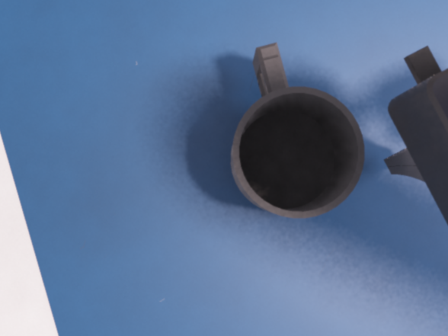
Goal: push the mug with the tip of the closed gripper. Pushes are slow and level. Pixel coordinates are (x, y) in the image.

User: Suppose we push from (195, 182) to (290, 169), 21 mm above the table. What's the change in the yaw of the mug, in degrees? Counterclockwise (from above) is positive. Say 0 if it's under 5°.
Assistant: 30
